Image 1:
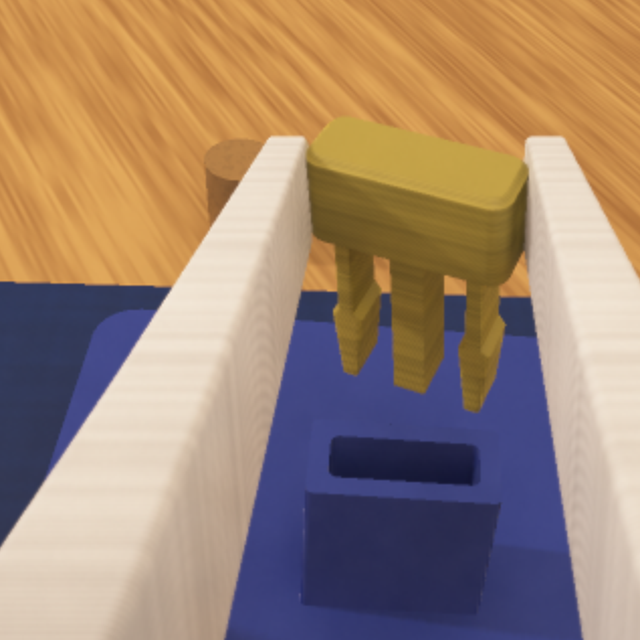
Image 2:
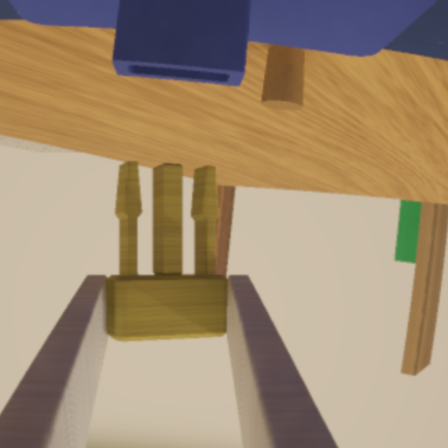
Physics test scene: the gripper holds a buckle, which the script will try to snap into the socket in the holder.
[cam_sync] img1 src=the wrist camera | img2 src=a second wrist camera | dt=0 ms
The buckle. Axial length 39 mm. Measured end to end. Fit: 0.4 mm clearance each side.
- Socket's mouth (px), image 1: (405, 460)
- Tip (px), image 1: (419, 373)
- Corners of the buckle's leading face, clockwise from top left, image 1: (364, 336), (496, 375), (478, 413), (342, 371)
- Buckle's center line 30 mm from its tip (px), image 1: (417, 212)
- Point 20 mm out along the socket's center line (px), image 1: (416, 370)
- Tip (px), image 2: (167, 165)
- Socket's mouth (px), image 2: (178, 73)
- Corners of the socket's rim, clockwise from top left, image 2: (126, 64), (230, 74), (227, 82), (129, 73)
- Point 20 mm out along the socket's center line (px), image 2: (169, 156)
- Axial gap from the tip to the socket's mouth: 22.5 mm
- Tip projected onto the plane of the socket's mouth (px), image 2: (177, 69)
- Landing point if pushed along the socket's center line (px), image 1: (406, 475)
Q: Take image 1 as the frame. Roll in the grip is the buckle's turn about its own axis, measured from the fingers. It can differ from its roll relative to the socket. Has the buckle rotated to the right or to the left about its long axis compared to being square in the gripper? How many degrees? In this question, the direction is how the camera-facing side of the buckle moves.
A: Left, 22 degrees
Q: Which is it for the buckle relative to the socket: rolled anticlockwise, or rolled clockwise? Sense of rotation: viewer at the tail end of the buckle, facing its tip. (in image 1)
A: Clockwise
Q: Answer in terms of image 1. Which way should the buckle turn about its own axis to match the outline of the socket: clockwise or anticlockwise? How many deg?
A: Anticlockwise, 22 degrees
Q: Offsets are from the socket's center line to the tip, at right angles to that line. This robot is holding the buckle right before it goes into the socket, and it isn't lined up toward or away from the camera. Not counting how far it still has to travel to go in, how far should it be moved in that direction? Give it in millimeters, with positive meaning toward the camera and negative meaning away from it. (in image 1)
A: -3.0 mm
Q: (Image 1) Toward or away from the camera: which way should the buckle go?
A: Away from the camera
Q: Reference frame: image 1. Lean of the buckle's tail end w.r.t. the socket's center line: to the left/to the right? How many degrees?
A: Left, 6 degrees
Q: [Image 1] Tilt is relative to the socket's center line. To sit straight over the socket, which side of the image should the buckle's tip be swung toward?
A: Left
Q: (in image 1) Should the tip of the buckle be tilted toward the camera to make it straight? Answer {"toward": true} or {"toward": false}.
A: {"toward": true}
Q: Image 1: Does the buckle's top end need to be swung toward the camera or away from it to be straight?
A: The top end needs to be swung away from the camera.
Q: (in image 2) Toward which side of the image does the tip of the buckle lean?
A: Left
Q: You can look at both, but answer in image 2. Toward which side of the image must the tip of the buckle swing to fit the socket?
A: Right
